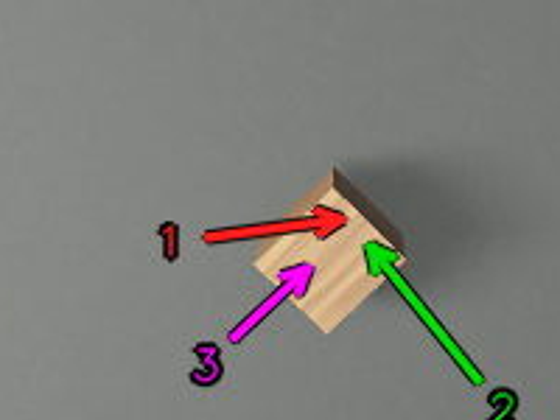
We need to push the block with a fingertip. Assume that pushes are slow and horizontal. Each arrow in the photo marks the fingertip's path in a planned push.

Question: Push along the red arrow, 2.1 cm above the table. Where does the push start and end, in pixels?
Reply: From [208, 237] to [340, 219]

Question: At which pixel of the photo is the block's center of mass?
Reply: [330, 248]

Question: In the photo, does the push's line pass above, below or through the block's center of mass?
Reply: Above it

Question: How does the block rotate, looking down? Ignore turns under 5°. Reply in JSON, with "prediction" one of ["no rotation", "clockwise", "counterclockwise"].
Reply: {"prediction": "clockwise"}
